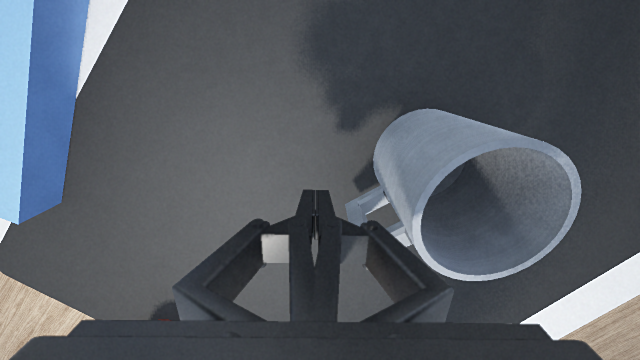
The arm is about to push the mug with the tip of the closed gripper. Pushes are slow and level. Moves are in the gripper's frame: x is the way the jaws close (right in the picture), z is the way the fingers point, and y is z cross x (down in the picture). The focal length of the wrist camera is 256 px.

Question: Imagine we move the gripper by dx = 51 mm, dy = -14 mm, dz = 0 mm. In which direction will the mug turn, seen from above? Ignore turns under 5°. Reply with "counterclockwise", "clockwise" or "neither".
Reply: clockwise

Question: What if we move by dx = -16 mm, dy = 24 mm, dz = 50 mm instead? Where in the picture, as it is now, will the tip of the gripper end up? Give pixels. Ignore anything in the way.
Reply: (294, 199)

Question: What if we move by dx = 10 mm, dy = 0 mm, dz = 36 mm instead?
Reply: (331, 175)

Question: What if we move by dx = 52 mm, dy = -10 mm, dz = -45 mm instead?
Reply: (467, 238)

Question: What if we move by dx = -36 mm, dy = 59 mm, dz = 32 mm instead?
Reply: (264, 253)
